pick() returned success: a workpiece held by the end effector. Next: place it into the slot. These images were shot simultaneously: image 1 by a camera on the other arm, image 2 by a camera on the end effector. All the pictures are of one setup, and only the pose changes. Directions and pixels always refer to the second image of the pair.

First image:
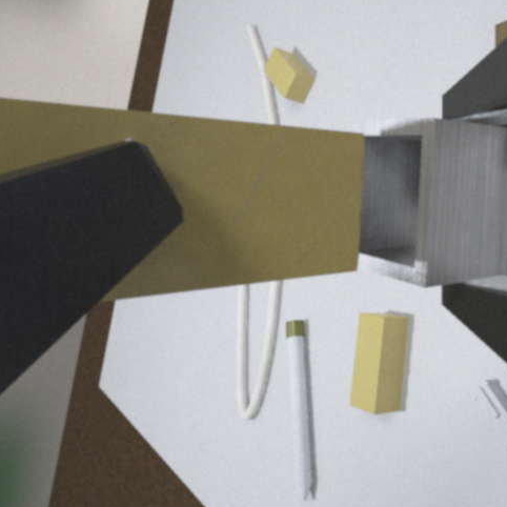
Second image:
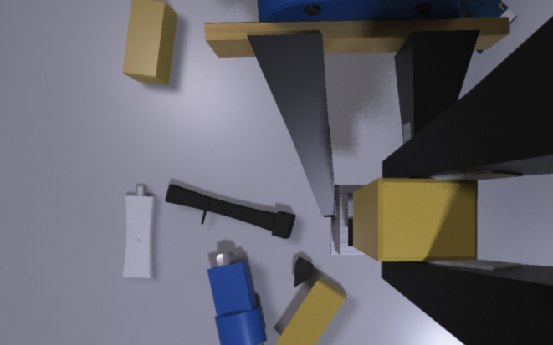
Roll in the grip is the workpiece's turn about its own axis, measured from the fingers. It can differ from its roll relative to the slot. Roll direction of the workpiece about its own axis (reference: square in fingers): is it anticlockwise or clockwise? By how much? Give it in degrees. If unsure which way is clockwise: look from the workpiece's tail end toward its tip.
0°
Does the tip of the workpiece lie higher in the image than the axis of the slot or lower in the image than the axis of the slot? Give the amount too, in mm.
0.0 mm
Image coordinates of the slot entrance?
[380, 219]
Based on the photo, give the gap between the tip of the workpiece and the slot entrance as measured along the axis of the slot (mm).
10.3 mm

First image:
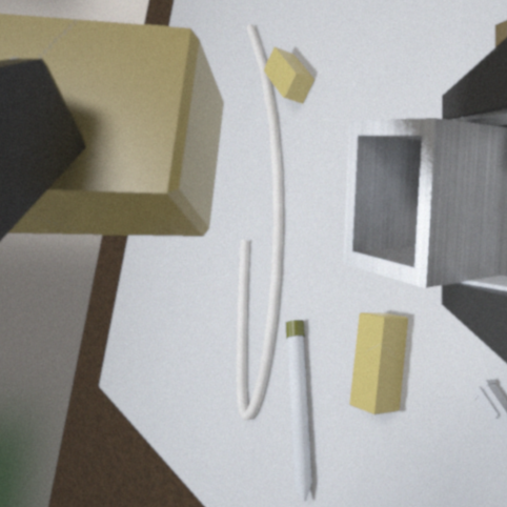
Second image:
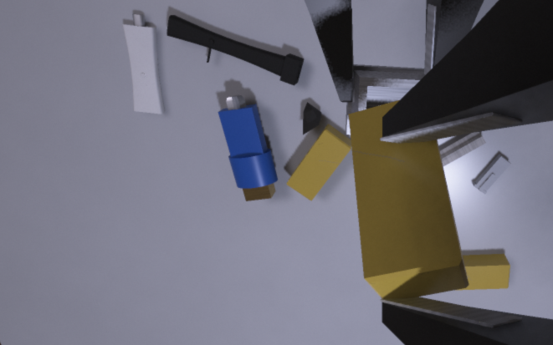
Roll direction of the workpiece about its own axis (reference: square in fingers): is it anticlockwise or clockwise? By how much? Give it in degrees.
anticlockwise, 26°
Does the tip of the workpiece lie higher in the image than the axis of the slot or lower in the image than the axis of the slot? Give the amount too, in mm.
higher, 4.8 mm
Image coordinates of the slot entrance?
[396, 113]
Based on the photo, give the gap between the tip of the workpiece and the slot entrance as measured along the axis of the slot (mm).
32.5 mm

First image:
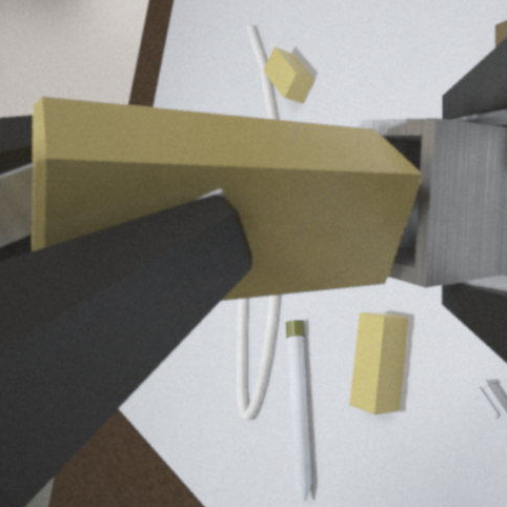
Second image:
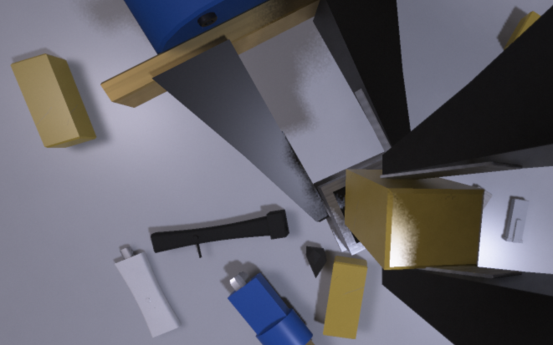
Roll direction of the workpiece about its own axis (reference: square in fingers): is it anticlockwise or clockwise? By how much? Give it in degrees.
anticlockwise, 1°
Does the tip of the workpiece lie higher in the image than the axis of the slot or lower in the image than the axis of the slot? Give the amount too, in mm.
higher, 2.2 mm
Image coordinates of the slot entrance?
[376, 203]
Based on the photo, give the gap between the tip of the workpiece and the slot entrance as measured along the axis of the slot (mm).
1.6 mm
